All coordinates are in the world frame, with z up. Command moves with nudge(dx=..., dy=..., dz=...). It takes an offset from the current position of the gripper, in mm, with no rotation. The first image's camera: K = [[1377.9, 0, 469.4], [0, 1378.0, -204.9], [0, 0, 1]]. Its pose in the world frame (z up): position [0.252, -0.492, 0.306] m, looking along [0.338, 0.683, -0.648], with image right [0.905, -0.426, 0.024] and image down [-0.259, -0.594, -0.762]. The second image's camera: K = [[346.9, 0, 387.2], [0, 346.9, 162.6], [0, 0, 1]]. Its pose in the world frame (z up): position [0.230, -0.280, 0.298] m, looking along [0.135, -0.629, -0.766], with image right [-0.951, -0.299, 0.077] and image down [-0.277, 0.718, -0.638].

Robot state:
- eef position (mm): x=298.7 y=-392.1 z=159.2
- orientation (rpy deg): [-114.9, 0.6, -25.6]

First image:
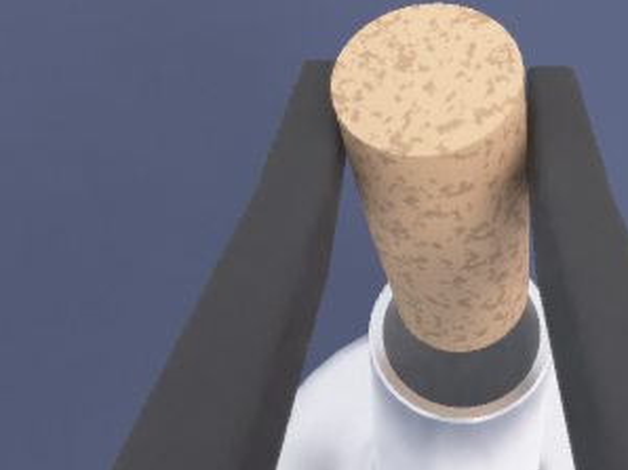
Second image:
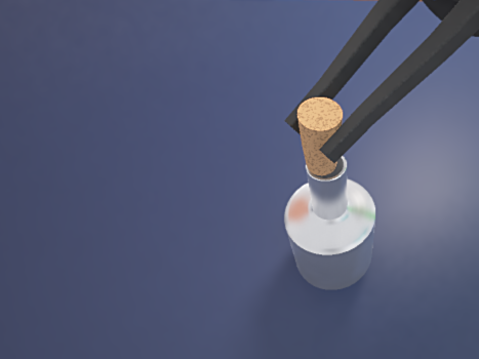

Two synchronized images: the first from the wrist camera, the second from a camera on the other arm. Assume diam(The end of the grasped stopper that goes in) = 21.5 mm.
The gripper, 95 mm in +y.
nudge(dx=0.0, dy=95.0, dz=0.0)
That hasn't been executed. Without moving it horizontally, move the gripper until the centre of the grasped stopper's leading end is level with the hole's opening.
nudge(dx=0.0, dy=0.0, dz=-4.5)
